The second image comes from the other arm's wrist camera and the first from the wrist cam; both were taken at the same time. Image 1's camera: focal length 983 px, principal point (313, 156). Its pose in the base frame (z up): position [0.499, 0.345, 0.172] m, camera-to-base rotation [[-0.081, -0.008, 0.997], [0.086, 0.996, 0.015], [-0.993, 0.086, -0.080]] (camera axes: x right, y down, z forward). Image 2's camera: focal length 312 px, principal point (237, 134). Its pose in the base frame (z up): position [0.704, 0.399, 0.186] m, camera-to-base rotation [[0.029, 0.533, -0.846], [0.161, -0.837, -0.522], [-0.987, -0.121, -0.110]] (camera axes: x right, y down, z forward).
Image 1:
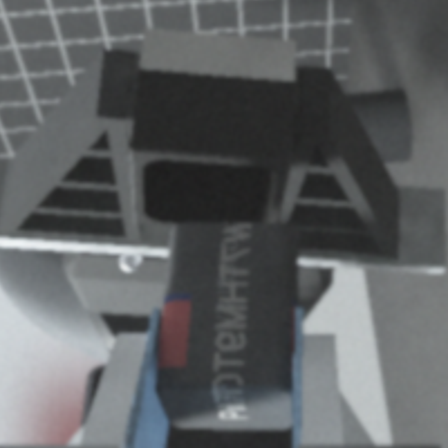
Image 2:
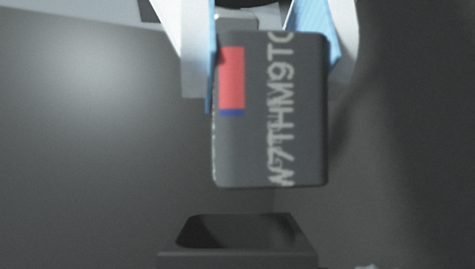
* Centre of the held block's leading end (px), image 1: (237, 249)
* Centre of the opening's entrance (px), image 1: (208, 195)
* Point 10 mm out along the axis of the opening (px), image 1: (204, 250)
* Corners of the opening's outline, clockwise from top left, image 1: (141, 157), (280, 167), (267, 229), (143, 221)
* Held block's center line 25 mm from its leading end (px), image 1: (228, 401)
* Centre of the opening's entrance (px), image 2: (237, 228)
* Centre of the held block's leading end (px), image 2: (264, 180)
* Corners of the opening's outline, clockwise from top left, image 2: (190, 213), (284, 213), (304, 248), (170, 248)
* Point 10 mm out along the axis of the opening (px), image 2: (237, 177)
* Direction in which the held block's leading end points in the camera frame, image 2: [0.01, 1.00, 0.01]
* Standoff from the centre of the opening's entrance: 9.4 mm
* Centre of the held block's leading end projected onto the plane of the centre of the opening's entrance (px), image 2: (264, 228)
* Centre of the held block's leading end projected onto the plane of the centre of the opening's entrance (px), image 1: (240, 198)
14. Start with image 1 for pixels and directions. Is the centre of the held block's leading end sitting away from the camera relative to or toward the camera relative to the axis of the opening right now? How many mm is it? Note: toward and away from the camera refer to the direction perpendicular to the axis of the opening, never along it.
Away, 0.1 mm
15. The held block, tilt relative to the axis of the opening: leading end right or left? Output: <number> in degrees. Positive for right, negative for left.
1
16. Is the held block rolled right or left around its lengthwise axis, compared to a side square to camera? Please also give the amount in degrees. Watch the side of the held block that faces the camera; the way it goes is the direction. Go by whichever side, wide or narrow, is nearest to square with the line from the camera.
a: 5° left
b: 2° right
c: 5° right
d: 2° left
a
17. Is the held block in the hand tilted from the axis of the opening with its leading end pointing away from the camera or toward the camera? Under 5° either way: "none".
none
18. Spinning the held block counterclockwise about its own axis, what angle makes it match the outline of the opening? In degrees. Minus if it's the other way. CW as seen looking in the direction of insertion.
-8
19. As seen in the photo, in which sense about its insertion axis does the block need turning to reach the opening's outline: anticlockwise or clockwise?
clockwise
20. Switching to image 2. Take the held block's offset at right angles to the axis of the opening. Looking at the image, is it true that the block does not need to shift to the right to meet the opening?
Yes
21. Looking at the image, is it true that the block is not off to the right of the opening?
No
